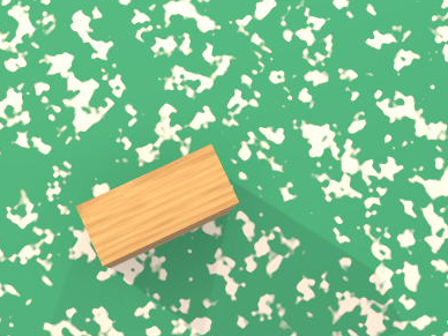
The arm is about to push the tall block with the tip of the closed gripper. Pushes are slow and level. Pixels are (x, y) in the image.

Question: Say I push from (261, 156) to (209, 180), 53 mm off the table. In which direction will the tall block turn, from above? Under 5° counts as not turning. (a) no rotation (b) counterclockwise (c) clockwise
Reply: a
